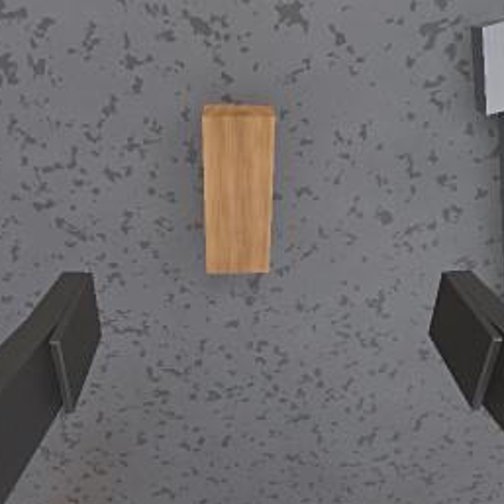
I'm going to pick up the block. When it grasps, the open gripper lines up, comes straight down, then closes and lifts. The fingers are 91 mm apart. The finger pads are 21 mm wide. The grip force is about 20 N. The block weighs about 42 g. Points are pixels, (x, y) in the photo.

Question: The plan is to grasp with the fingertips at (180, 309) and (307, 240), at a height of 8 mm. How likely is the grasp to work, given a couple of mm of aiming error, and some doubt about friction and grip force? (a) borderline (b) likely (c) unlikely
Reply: c
